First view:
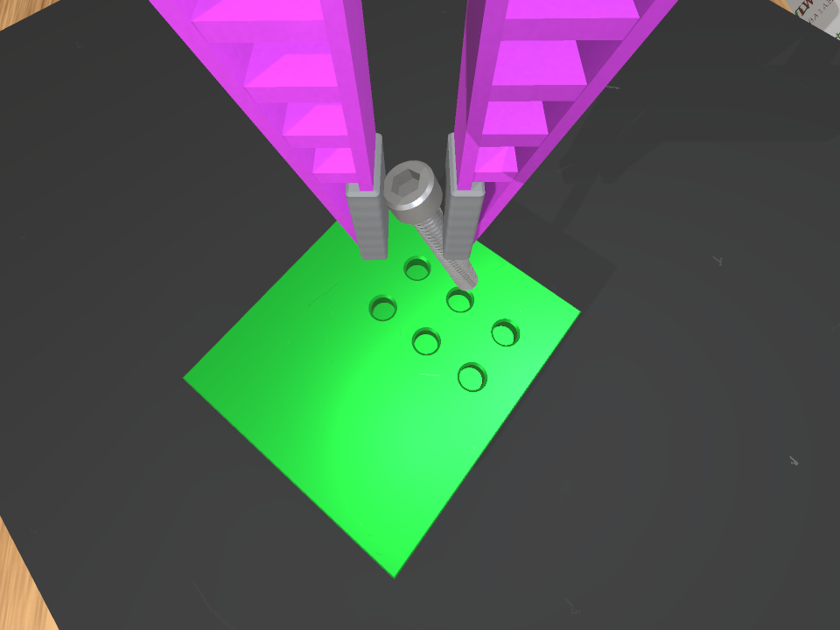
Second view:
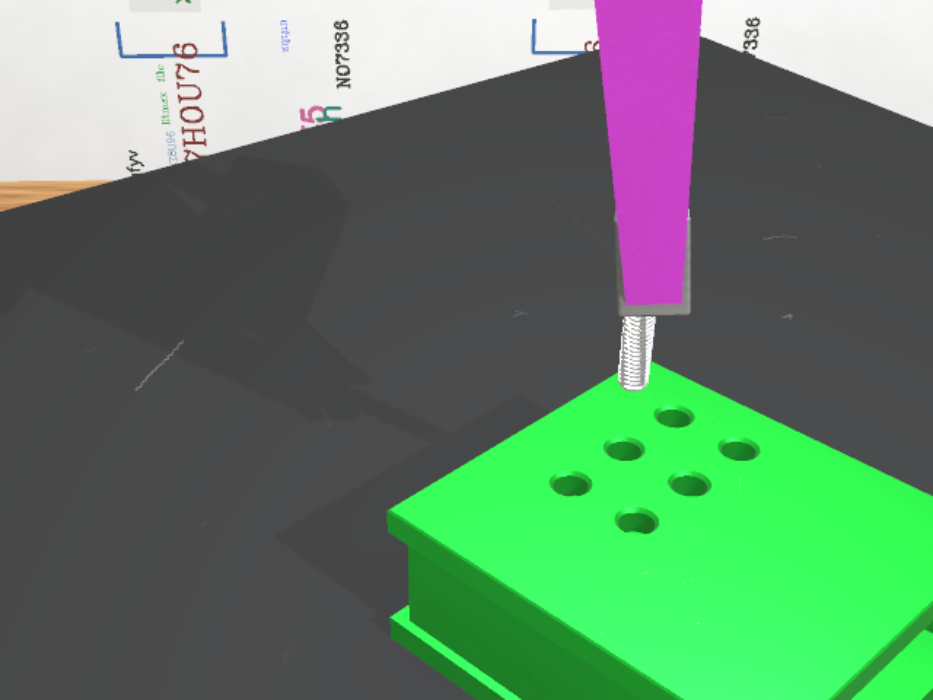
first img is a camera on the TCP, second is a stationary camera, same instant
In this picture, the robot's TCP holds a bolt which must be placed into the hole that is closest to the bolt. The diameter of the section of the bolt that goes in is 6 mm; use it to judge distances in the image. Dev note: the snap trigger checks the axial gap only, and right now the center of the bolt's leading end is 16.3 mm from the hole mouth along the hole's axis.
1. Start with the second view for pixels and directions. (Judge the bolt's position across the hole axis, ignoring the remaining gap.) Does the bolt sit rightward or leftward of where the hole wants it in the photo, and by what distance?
Rightward, 0.7 mm
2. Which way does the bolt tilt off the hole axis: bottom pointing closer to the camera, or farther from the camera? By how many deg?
19.7 degrees farther
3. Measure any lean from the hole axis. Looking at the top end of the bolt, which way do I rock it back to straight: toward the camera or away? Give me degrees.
Away from the camera, 19.7°
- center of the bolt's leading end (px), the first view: (467, 280)
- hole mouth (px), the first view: (460, 299)
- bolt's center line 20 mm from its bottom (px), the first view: (446, 247)
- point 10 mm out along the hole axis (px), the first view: (464, 287)
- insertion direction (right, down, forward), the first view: [0.01, 0.32, 0.95]
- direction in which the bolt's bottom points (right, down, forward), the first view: [0.34, 0.30, 0.89]
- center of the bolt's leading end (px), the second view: (633, 380)
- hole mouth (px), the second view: (624, 448)
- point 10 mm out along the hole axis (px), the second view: (627, 407)
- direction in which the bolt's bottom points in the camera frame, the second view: [0.03, 0.62, 0.78]
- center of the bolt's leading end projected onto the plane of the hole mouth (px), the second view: (627, 448)
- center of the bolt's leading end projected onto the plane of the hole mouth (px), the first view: (460, 301)
